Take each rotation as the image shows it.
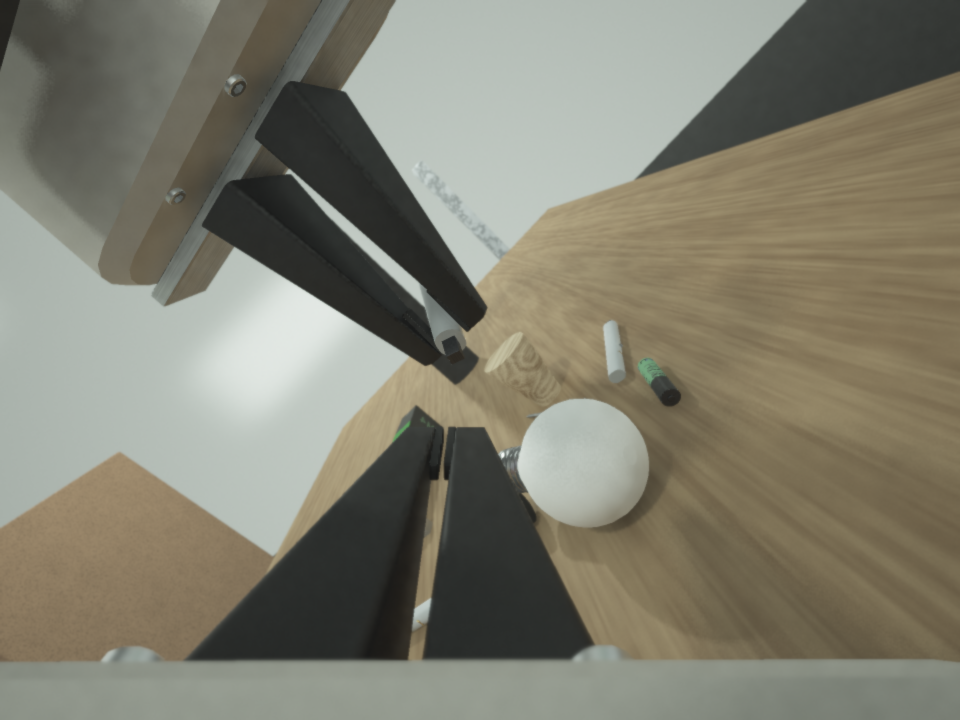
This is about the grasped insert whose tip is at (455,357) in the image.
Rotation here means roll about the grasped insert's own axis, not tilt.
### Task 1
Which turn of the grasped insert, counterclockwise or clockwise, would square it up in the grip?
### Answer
counterclockwise
